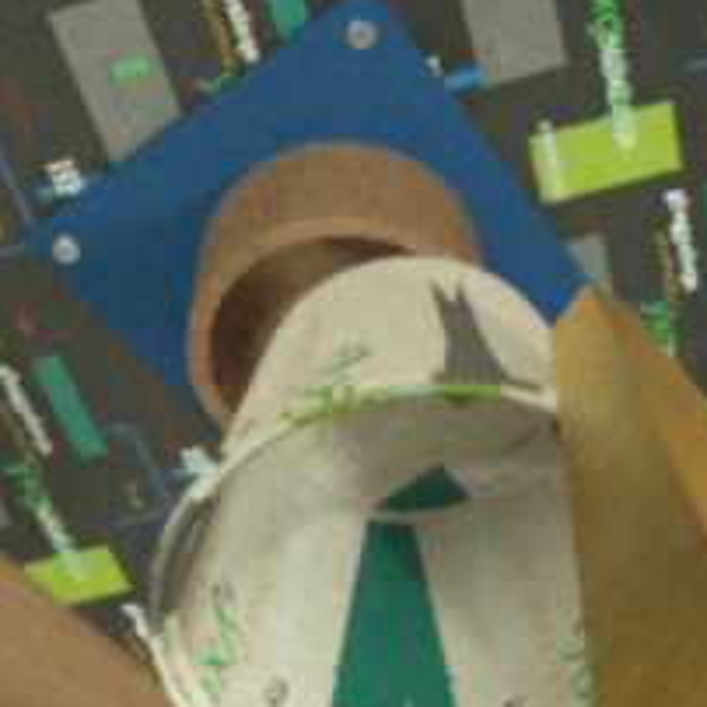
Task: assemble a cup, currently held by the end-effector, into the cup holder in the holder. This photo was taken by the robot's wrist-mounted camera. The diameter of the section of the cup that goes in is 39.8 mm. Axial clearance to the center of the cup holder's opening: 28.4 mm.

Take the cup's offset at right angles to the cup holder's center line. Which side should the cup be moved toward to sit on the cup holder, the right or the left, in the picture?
left
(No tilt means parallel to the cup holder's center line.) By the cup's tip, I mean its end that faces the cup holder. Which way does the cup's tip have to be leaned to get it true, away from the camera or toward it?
Toward
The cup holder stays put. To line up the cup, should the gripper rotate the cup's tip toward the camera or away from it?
Rotate the tip 4° toward the camera.
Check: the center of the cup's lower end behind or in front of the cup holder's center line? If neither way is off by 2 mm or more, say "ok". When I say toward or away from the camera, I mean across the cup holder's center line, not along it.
In front
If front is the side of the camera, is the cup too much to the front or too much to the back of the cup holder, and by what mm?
Too much to the front, 11.8 mm.
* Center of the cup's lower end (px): [411, 392]
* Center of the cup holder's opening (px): [343, 355]
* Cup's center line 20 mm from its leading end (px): [419, 478]
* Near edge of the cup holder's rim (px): [334, 235]
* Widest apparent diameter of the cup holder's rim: 269 px
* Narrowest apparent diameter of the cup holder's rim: 225 px
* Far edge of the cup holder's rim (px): [351, 461]
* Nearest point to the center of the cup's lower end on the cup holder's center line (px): [346, 467]
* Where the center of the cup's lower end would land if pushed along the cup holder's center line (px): [400, 286]
